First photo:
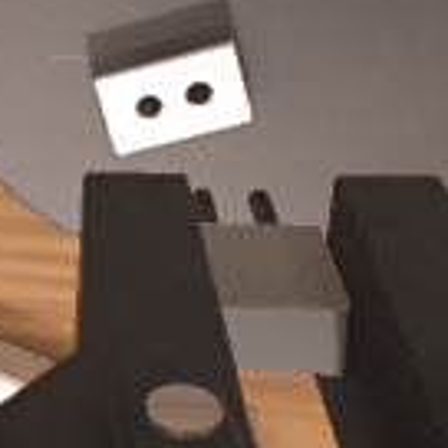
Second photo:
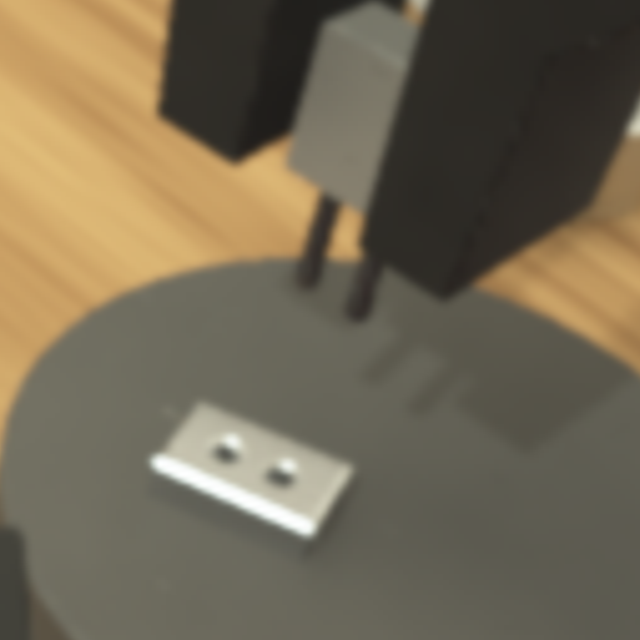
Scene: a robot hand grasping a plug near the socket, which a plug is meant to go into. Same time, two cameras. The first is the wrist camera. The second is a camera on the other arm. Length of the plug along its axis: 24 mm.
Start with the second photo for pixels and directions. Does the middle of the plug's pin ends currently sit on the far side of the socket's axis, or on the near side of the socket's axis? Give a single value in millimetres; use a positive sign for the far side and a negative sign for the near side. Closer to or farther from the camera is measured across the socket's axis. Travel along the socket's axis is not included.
-1
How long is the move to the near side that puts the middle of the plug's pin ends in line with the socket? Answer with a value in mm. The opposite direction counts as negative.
-1
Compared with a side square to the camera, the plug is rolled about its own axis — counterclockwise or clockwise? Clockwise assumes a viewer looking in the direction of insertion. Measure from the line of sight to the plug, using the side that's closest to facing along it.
Clockwise
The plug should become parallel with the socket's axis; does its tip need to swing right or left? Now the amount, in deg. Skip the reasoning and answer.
Right, 1°
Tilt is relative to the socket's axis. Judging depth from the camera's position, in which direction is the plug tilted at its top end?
Away from the camera's position
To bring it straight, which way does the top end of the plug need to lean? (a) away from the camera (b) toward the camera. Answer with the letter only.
b
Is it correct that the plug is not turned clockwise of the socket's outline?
No
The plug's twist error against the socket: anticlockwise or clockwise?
The twist error is clockwise.
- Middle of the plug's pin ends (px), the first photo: (230, 198)
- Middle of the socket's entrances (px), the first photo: (174, 101)
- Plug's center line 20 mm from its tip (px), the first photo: (264, 314)
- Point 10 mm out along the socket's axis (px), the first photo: (187, 151)
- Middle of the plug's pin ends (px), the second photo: (330, 298)
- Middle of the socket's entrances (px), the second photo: (253, 462)
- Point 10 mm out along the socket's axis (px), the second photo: (277, 375)
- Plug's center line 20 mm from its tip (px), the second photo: (396, 84)
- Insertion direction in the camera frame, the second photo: [-0.07, 0.74, 0.67]
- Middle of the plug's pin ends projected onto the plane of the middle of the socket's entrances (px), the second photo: (280, 474)
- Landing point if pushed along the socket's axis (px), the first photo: (199, 94)
